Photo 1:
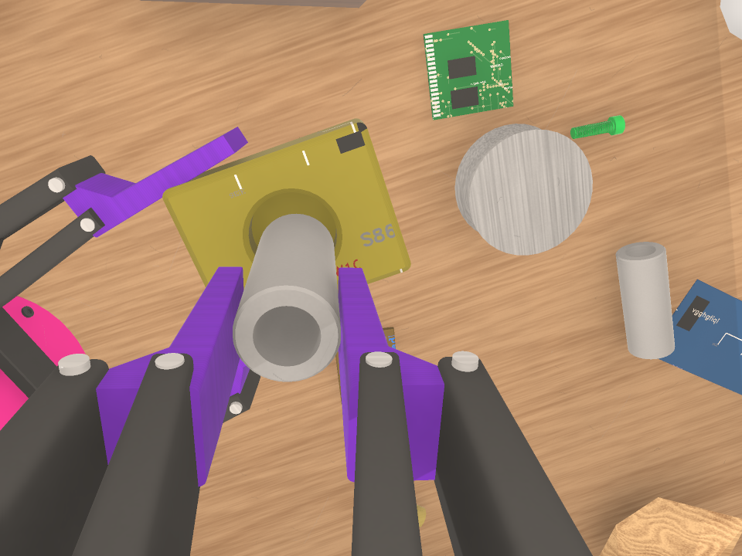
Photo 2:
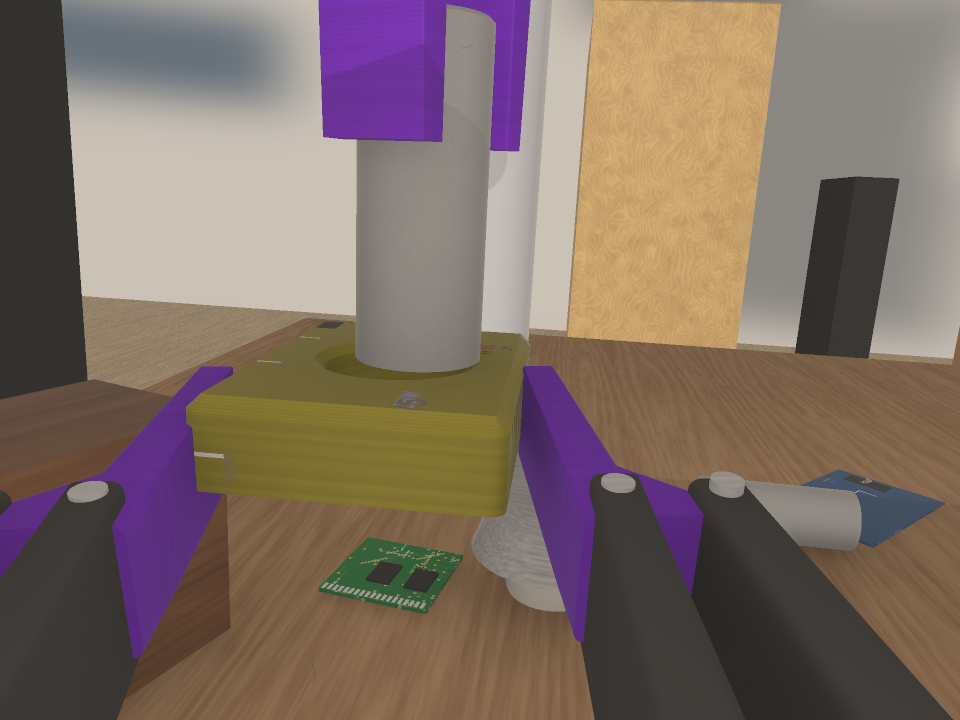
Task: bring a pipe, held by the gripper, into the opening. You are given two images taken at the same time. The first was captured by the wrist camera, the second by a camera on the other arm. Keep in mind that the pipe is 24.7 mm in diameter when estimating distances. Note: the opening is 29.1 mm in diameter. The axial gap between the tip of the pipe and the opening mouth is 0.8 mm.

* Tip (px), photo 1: (296,250)
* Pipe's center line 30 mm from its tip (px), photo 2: (422,202)
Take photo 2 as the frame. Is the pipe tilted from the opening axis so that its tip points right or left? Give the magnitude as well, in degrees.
0°
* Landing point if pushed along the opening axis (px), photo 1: (297,249)
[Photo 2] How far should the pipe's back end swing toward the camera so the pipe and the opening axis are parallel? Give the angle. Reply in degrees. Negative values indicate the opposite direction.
0
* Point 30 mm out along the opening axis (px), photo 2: (399,205)
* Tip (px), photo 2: (418,355)
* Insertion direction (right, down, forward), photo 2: [-0.04, 0.97, 0.24]
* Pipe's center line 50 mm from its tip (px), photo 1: (289,314)
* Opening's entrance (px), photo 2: (397,358)
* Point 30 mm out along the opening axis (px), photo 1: (288,268)
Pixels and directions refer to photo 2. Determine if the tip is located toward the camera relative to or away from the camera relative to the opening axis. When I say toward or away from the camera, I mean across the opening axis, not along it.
Toward
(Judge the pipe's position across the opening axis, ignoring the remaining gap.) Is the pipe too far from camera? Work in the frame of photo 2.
No
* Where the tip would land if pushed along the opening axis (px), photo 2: (418,359)
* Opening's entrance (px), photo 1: (292,237)
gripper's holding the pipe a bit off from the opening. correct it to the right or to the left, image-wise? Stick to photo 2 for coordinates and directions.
to the left
